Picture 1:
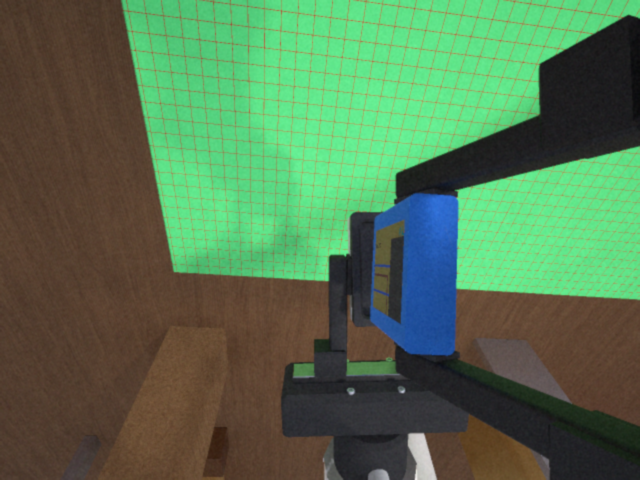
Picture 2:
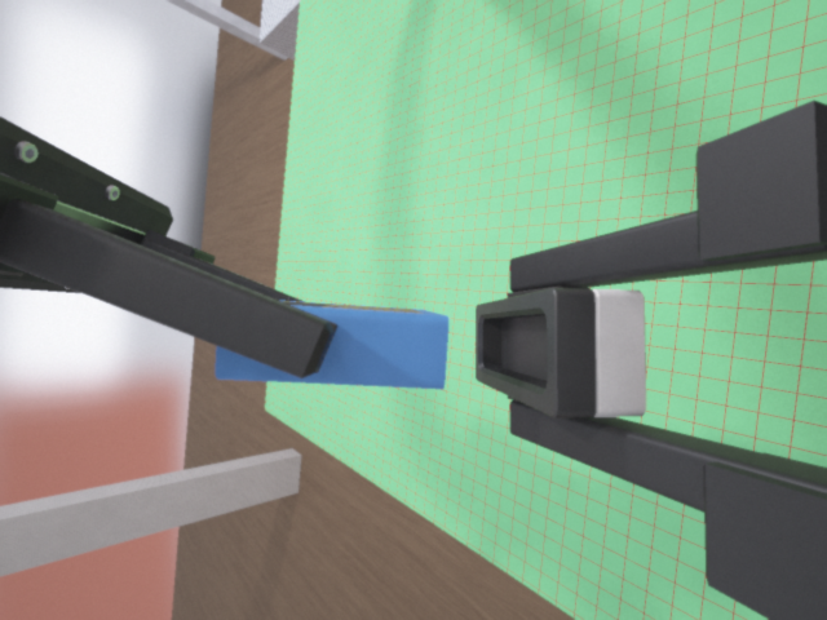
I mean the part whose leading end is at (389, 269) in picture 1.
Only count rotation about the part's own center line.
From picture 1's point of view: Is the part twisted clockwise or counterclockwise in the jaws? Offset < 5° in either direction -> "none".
none
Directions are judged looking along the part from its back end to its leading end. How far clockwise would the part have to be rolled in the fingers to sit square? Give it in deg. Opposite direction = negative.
-2.6
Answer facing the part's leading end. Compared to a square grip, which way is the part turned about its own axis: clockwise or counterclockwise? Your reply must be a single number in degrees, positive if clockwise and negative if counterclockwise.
-2.6
